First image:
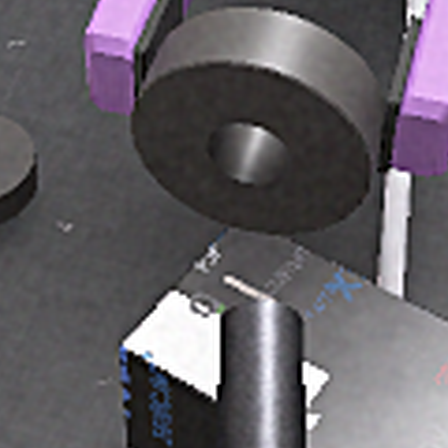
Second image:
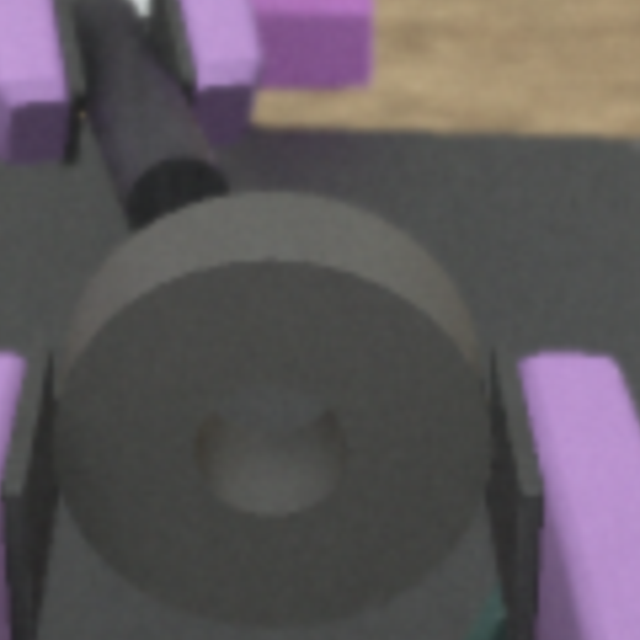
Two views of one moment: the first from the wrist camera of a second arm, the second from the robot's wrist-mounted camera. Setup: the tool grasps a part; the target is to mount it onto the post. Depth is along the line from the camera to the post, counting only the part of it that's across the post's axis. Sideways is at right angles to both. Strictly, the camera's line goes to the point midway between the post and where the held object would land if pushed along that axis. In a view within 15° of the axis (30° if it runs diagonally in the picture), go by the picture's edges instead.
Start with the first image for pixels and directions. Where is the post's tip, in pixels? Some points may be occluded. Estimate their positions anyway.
(261, 324)

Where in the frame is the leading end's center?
(248, 154)

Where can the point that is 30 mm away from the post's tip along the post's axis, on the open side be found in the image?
(261, 114)

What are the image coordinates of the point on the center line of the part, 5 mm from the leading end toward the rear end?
(259, 124)

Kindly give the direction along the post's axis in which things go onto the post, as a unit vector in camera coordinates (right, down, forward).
[0.00, 0.77, -0.64]

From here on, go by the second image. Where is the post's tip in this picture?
(178, 205)

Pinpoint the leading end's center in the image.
(271, 372)

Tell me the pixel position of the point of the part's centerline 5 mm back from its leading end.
(271, 414)

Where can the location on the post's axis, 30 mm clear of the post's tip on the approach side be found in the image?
(271, 412)

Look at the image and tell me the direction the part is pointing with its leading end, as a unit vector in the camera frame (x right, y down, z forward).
[0.03, -0.36, 0.93]

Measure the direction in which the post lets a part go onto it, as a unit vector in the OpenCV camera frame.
[-0.23, -0.34, 0.91]

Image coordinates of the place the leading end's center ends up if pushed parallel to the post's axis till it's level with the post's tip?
(196, 211)

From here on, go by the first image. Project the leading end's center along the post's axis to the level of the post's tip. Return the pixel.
(247, 328)

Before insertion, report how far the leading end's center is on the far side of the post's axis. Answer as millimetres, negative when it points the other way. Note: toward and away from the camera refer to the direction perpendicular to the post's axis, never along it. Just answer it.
0.7

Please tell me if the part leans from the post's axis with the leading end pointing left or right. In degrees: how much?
left, 15°

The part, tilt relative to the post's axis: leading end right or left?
left

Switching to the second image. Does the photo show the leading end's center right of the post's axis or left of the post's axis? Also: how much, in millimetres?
right, 1.1 mm

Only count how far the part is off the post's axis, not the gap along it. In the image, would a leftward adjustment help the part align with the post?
Yes
